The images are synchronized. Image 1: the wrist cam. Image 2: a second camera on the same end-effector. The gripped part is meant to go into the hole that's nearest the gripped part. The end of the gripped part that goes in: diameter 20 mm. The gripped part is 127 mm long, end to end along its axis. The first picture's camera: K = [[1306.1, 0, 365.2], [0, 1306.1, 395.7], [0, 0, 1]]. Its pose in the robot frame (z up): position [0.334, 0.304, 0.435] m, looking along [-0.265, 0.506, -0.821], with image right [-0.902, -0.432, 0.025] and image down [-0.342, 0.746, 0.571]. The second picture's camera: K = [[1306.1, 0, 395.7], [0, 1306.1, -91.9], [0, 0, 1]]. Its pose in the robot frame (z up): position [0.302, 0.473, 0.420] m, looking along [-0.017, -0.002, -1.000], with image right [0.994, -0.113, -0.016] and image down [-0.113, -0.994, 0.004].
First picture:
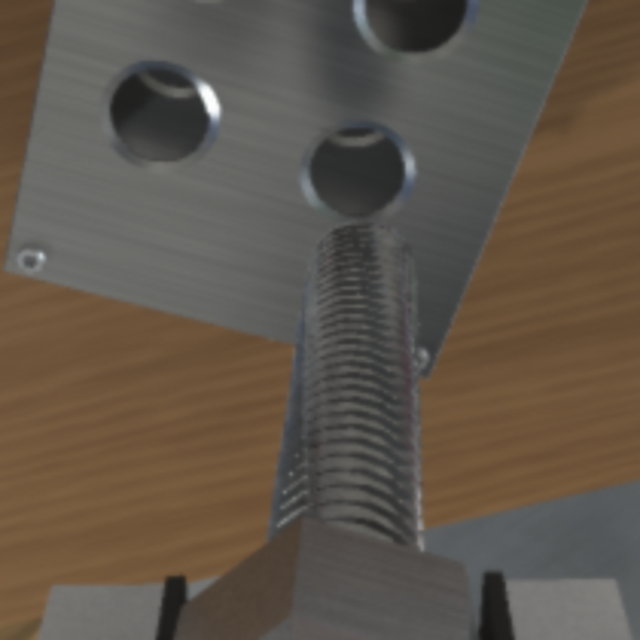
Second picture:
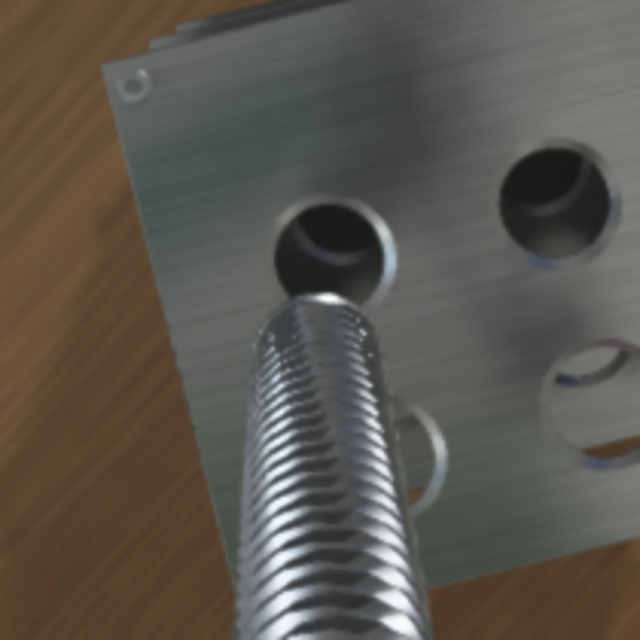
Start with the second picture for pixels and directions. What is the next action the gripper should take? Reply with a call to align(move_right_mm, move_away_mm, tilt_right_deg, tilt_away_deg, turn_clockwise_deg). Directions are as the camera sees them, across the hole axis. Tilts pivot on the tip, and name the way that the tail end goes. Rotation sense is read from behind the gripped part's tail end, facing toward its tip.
align(-1.6, -1.5, -6, -3, 0)

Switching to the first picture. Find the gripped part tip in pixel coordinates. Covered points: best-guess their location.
(362, 268)

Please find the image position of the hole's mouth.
(357, 174)

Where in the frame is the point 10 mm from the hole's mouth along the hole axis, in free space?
(358, 195)

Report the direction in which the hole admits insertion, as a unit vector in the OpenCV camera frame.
[-0.02, -0.57, 0.82]

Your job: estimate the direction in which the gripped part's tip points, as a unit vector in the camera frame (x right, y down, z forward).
[0.02, -0.48, 0.88]

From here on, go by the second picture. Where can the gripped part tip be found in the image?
(317, 354)

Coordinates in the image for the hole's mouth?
(329, 260)

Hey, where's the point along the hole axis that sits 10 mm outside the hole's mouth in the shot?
(325, 275)

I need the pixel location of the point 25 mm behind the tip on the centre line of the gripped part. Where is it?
(321, 432)

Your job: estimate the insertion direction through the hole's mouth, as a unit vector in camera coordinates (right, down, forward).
[0.02, 0.00, 1.00]

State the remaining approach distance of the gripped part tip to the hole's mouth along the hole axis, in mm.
44.7 mm

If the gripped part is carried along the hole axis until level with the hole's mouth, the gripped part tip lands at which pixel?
(335, 270)

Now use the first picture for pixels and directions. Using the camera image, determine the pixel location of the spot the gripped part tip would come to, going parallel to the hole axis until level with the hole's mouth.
(357, 164)
